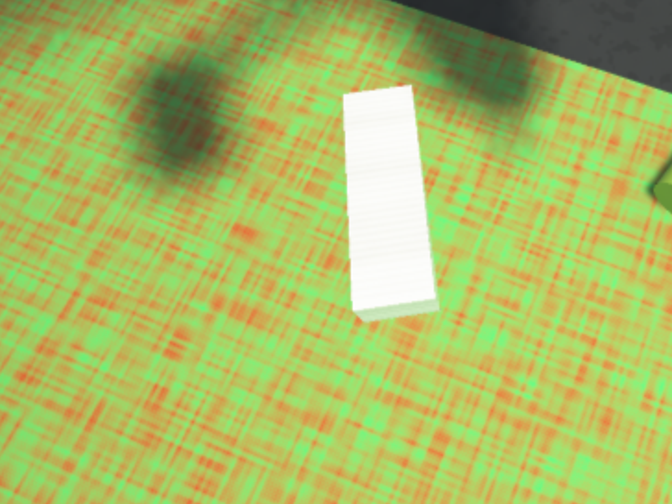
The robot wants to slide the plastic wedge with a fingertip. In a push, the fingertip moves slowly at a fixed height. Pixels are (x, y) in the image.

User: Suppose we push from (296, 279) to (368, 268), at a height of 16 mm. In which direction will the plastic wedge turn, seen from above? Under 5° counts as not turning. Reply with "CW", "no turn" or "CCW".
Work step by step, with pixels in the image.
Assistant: In the image, it goes mostly right.
The center of mass is at (389, 220). Projected to the push's height, it's at (386, 213).
The push's line passes below the center of mass.
Pushing right, below the center of mass, turns it counterclockwise.
Answer: CCW
